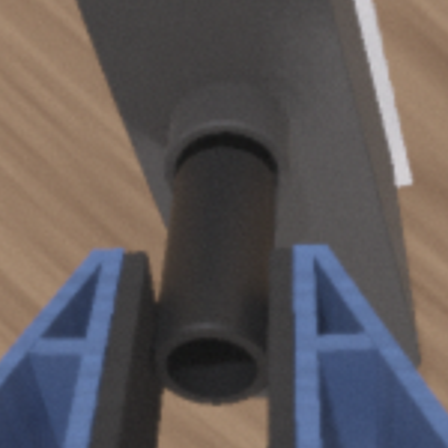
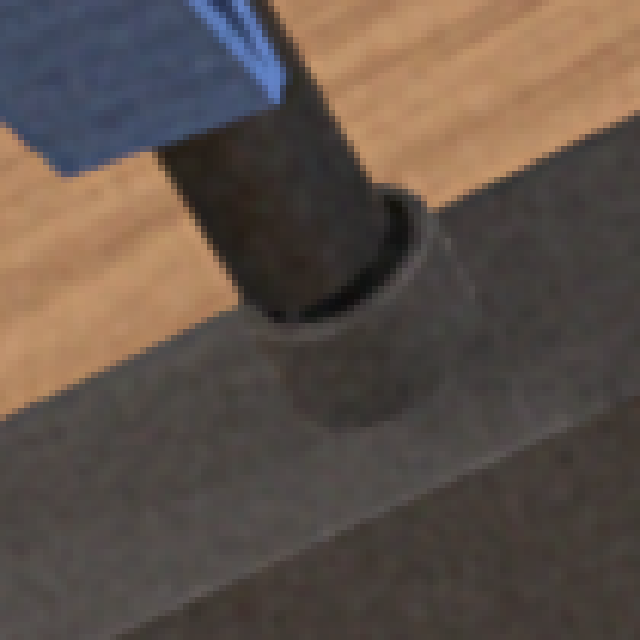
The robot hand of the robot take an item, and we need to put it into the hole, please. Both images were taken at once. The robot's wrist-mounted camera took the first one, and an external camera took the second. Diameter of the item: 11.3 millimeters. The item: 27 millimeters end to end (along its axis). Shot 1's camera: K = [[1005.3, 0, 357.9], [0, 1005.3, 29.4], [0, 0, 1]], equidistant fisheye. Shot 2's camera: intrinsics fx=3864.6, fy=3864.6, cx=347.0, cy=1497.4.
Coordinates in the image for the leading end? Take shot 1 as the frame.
(225, 188)

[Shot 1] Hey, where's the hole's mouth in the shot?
(226, 175)

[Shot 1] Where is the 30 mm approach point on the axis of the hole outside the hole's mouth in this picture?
(211, 378)

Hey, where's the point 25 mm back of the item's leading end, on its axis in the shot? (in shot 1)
(212, 354)

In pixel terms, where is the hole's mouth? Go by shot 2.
(332, 258)

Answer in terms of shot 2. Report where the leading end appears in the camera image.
(310, 248)

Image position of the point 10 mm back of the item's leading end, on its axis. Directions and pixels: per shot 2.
(243, 132)

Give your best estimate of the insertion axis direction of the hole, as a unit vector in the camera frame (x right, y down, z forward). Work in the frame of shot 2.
[0.43, 0.50, 0.75]

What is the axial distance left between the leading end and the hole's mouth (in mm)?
1.1 mm

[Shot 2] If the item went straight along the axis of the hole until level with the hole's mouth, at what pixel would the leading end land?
(318, 261)

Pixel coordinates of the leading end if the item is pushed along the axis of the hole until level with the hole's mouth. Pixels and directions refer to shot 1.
(225, 182)

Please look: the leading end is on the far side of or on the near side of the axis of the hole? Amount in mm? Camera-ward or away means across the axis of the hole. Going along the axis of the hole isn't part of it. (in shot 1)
far side, 1.1 mm

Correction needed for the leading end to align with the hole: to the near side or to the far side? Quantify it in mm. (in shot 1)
near side, 1.1 mm
